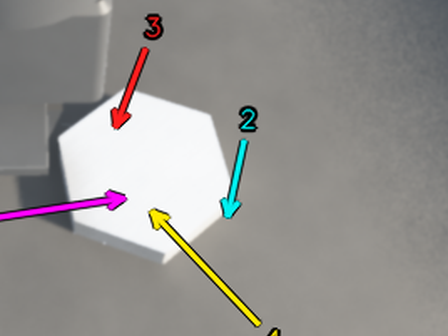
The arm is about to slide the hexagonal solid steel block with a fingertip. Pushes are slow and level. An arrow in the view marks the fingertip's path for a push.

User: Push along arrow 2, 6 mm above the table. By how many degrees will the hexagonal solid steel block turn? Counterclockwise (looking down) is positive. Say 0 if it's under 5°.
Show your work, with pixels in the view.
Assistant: The push goes from (243, 141) to (227, 215).
In the view, it goes mostly down.
The center of mass is at (143, 173).
The push's line passes right of the center of mass.
Pushing down, right of the center of mass, turns it clockwise.
Answer: -17
